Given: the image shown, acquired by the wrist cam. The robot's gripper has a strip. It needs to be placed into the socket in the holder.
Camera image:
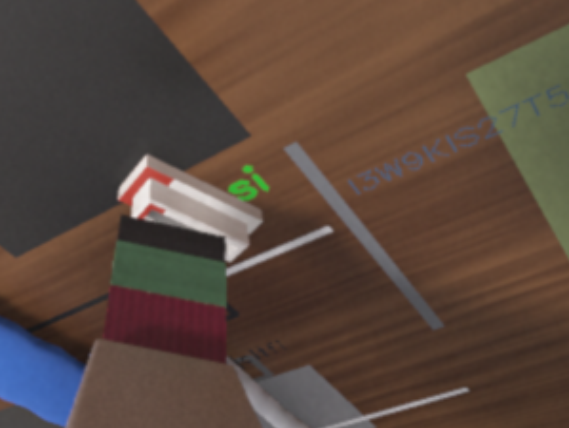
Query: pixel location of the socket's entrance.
(191, 233)
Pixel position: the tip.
(173, 226)
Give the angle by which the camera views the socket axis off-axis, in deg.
50 degrees
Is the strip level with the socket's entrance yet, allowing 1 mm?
no
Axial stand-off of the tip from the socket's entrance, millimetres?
10 mm
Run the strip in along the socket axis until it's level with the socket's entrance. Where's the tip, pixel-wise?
(174, 177)
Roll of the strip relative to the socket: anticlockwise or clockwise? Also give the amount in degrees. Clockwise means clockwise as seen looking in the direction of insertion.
anticlockwise, 16 degrees
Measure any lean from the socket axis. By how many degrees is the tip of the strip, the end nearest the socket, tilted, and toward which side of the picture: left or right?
3° to the right
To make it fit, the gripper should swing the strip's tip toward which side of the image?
Left
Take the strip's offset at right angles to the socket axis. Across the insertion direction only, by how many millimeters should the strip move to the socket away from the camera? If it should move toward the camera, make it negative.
+13 mm
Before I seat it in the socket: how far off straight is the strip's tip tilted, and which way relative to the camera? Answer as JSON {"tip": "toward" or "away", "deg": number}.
{"tip": "toward", "deg": 11}
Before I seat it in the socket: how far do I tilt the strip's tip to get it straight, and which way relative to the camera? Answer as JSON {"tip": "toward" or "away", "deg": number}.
{"tip": "away", "deg": 11}
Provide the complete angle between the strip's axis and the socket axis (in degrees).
11 degrees
